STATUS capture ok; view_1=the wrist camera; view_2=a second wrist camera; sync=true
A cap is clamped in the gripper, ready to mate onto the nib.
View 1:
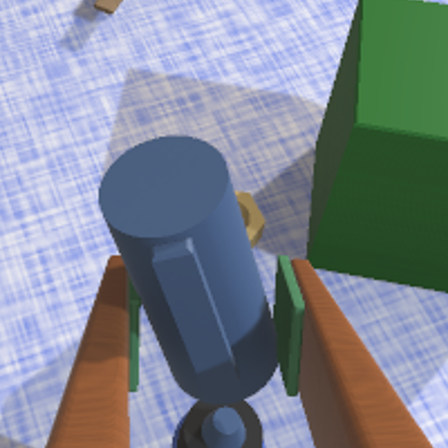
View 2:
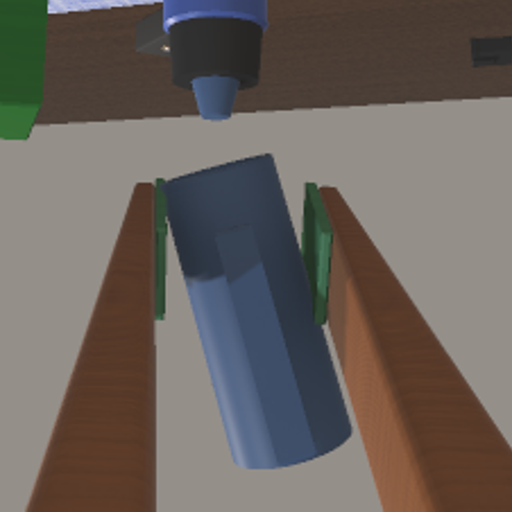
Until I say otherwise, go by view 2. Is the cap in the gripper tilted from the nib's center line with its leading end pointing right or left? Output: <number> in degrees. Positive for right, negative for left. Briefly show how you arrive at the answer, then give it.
Leading end at (215, 168)
30 mm back along its center line: (273, 374)
If it were straight, that would be at (216, 388)
The difference has a component of 58.4 px right
At about 7.2 px/mm, that's 58.4 / 7.2 = 8.1 mm
Its tail end leans asin(8.1 / 30) = 16° that way, so its leading end points left
Final answer: -16

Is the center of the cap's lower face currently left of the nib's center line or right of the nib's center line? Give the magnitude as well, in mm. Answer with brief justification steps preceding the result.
Leading end at (215, 168), nib at (215, 117)
Gap along the axis ≈ 5.9 mm
Pushed straight on, it lands at (214, 128)
Its miss has a component of 0.8 px left
Scale that way ≈ 6.88 px/mm
Offset = 0.8 / 6.88 = 0.1 mm
Final answer: 0.1 mm left

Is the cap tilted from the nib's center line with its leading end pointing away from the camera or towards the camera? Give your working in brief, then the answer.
If it were straight, the cap would be seen about 81° from end-on
It's seen about 92° from end-on
Its tail end leans 92 - 81 = 11° away from the camera, so its leading end points towards the camera
Final answer: towards

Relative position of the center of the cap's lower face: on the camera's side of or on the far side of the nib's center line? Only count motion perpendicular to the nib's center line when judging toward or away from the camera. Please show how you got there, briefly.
View 2: leading end at (215, 168), nib at (215, 117)
View 1: leading end at (224, 353), nib at (226, 420)
Let g be the gap along the axis, d the offset away from view 2's camera, and s the offset to the right in view 2
s ≈ -0.1 mm
In view 2 it looks 7.5 mm out along the axis: 0.98 g + 0.21 d = 7.5
In view 1 it looks 9.2 mm out along the axis: 0.34 g + 0.87 d - 0.36 s = 9.2
Solving: g = 5.9 mm, d = 8.2 mm
Final answer: far side
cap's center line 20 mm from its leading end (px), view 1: (195, 274)
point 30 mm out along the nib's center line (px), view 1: (249, 340)
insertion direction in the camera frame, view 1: [-0.01, 0.64, 0.77]
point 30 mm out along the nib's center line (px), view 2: (216, 342)
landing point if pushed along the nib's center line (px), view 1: (220, 368)

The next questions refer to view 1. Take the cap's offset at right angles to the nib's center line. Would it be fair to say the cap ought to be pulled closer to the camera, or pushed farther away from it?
pulled

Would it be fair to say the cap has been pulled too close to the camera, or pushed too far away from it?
pushed
